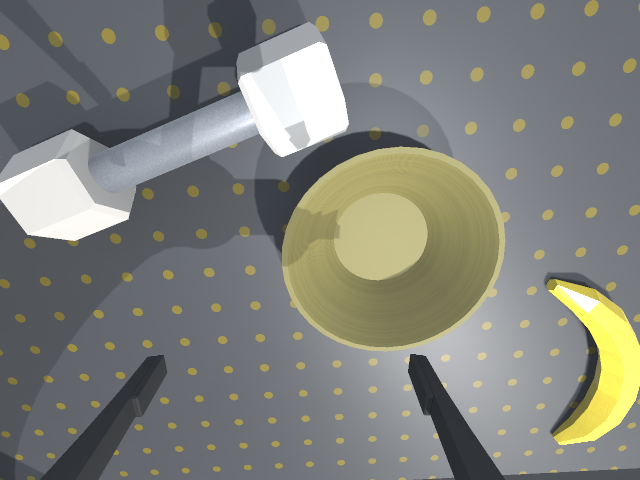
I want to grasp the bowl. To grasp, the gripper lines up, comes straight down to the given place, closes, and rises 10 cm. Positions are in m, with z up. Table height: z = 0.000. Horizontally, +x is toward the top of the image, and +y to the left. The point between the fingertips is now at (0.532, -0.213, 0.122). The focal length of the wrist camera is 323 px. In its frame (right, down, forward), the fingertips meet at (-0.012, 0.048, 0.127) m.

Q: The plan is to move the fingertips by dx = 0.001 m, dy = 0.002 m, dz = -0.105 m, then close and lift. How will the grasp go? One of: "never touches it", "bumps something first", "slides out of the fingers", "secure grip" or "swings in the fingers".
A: swings in the fingers
